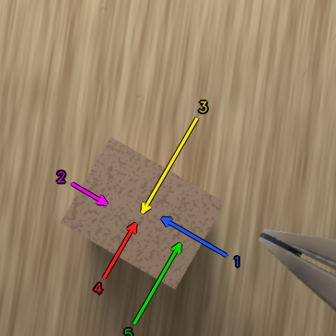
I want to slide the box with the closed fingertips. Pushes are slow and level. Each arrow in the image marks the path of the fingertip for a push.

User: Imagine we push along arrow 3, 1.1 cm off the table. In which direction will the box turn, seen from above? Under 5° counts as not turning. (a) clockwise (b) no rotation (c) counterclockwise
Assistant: b
